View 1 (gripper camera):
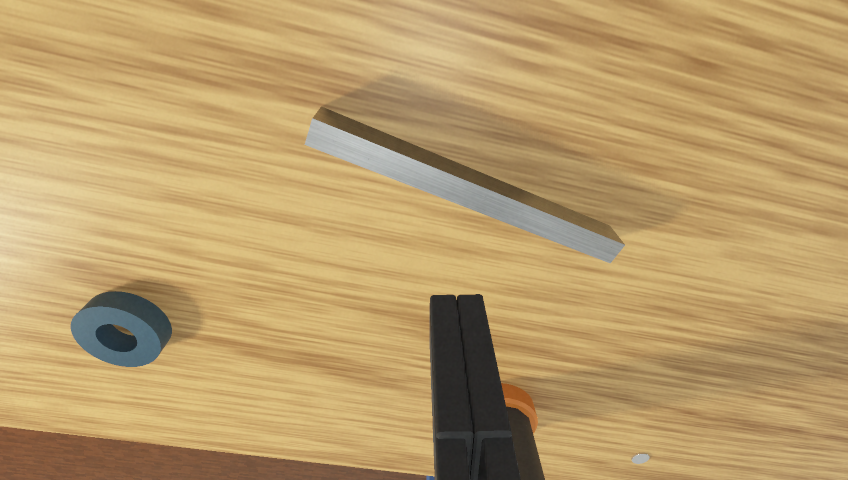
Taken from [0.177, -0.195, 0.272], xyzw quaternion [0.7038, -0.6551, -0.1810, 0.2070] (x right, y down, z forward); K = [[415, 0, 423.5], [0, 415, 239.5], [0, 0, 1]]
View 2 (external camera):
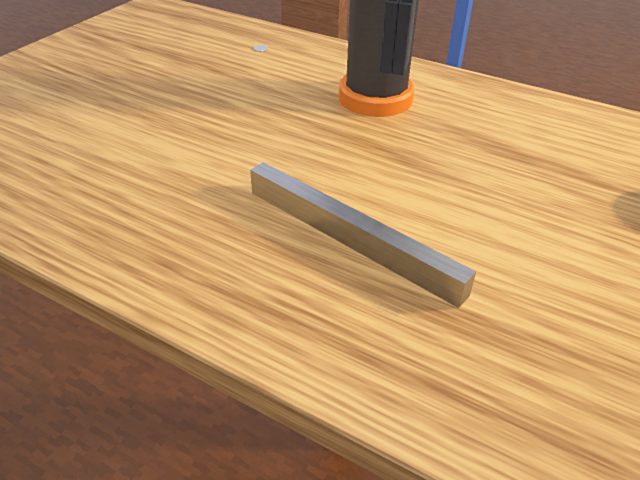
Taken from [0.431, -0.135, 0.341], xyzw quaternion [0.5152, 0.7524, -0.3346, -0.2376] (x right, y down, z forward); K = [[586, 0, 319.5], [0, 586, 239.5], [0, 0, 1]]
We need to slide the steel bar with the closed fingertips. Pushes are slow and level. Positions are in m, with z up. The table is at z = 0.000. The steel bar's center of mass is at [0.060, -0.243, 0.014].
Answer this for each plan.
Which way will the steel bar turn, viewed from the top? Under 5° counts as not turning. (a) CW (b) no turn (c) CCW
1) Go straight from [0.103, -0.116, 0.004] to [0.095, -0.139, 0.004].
b
